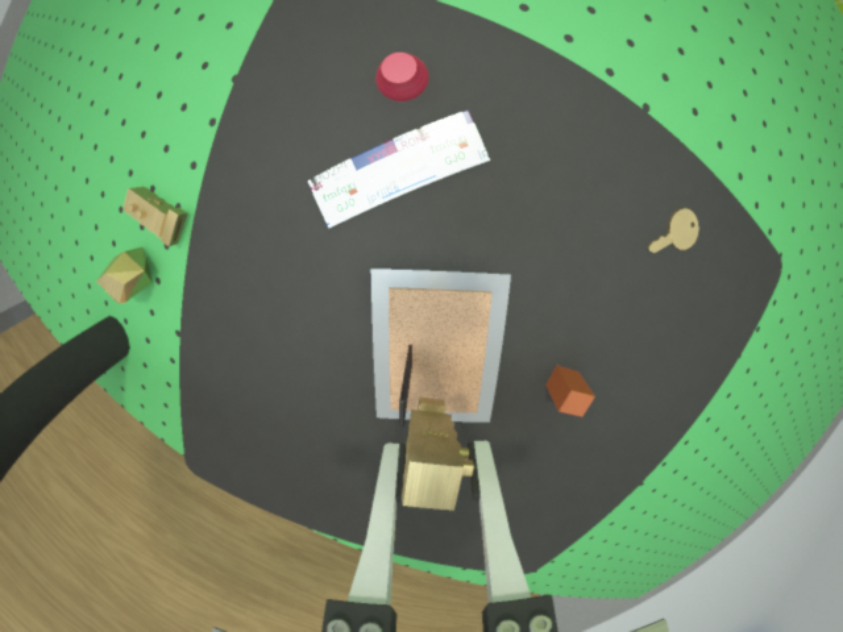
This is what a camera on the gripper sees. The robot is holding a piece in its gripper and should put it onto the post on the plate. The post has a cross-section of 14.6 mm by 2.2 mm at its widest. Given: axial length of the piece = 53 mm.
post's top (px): x=401, y=414
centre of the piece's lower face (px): x=428, y=423
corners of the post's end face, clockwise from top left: x=400, y=402, x=402, y=402, x=402, y=426, x=400, y=426
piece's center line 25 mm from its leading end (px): x=429, y=447
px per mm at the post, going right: 2.3
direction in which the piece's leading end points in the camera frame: [-0.01, -0.05, 1.00]
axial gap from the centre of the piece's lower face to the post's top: 3.8 mm
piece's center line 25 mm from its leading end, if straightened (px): x=426, y=465
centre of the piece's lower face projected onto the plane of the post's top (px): x=428, y=417
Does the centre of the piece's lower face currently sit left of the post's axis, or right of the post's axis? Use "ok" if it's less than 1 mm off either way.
right
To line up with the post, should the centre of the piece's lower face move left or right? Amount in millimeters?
11.9 mm left
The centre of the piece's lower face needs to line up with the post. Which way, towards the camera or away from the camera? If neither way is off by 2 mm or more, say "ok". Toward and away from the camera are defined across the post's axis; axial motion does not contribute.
ok
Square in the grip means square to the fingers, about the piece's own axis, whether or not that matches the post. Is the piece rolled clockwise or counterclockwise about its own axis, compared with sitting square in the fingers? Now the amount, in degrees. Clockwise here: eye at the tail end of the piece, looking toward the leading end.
10 degrees clockwise
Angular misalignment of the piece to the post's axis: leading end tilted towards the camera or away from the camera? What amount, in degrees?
19 degrees away
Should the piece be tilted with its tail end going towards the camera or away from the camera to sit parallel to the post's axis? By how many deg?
19 degrees away
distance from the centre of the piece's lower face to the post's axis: 11.9 mm
